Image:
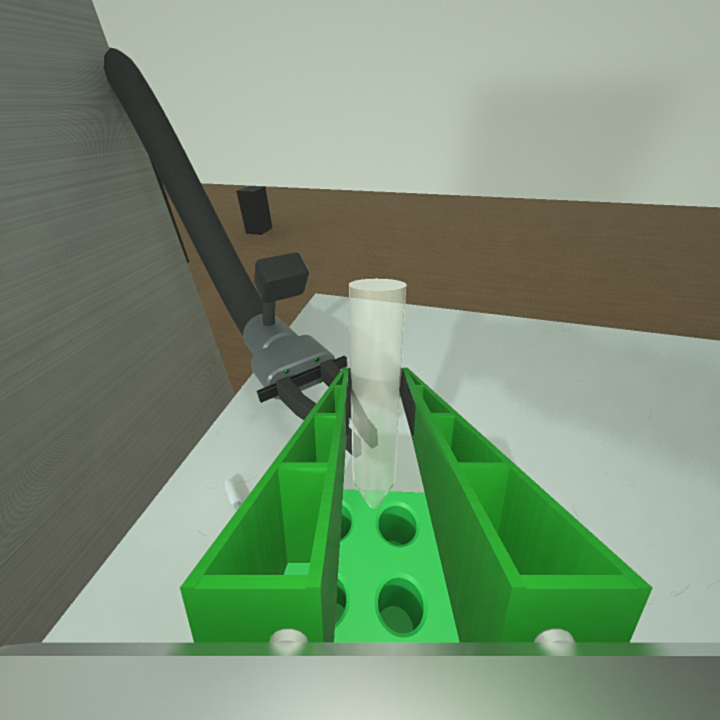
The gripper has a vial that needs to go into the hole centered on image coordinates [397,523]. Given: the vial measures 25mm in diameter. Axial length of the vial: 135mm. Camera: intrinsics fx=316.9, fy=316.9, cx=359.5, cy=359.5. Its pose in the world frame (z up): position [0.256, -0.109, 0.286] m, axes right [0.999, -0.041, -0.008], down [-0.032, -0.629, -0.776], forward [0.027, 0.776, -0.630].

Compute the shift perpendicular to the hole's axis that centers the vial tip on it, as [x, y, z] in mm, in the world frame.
[16.3, -1.5, 0.0]
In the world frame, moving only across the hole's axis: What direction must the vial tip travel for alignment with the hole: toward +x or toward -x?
+x
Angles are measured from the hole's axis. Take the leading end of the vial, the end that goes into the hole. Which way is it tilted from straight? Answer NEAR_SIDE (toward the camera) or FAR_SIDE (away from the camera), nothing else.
NEAR_SIDE
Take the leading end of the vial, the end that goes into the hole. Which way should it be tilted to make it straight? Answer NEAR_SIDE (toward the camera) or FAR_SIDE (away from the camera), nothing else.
FAR_SIDE
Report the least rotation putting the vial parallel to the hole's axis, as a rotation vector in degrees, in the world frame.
[14, -1, 0]
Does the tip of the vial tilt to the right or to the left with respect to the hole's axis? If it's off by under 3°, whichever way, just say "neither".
neither
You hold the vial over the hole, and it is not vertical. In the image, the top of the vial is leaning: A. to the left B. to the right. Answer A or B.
A
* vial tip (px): [373, 504]
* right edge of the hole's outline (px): [417, 526]
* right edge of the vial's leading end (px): [378, 504]
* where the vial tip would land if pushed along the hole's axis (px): [372, 521]
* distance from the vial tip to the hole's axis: 16 mm
